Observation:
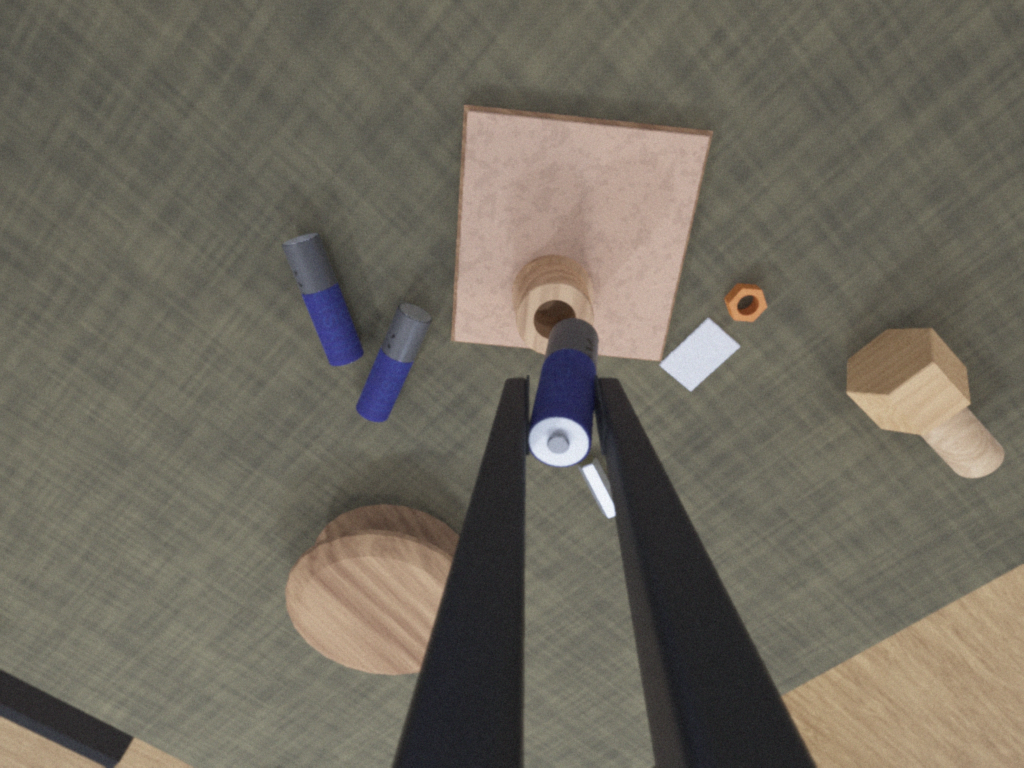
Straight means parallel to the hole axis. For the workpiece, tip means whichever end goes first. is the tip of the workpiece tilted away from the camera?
no

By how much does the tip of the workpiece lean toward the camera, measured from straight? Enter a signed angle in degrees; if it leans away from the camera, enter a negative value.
3°

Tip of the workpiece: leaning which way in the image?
Right

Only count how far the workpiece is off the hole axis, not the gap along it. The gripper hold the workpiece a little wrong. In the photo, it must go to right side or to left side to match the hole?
Left side

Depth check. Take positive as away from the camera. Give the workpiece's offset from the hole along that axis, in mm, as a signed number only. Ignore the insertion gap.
-7.1

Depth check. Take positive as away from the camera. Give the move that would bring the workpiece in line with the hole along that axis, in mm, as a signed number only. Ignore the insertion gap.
+7.1

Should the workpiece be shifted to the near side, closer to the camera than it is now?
No
